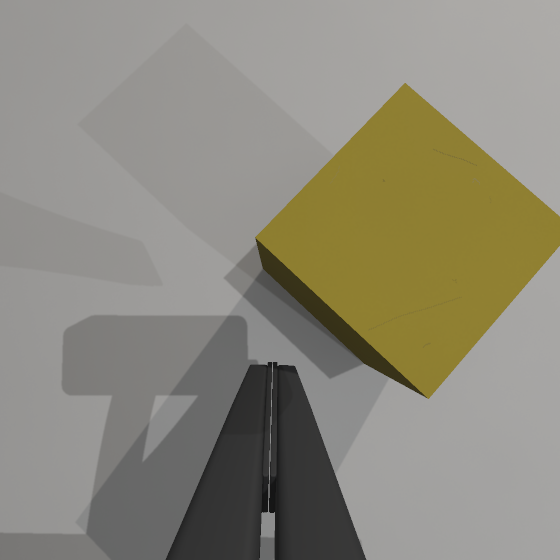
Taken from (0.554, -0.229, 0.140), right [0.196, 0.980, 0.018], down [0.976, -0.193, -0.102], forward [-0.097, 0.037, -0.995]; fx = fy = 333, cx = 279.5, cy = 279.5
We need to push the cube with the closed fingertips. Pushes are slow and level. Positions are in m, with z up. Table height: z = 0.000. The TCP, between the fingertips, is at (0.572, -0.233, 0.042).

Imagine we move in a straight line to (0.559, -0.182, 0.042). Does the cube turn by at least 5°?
Yes

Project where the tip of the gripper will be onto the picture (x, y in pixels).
(431, 299)

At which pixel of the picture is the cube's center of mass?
(380, 253)

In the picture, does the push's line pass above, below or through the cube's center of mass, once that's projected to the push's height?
Below it

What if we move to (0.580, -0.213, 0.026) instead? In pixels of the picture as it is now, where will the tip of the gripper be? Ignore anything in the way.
(337, 380)

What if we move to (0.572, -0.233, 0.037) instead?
(272, 375)

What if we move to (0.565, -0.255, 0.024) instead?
(205, 362)
